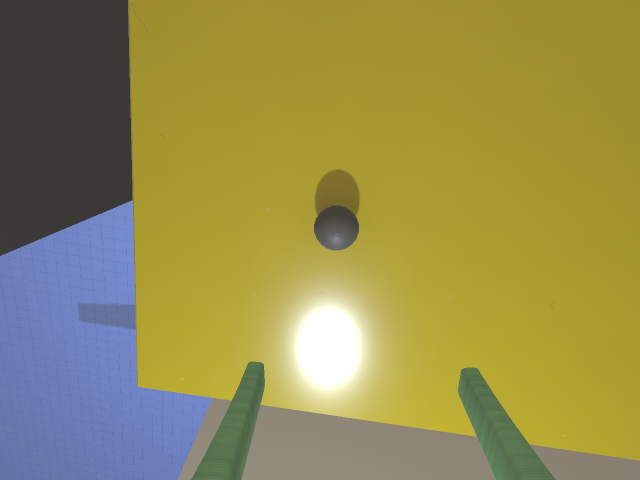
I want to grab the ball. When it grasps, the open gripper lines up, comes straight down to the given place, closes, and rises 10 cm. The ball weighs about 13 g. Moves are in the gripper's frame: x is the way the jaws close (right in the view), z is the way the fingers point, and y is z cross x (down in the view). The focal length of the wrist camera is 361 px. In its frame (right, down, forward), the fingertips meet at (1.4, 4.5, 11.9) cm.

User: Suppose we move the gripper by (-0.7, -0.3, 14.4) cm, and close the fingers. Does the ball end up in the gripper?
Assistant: No
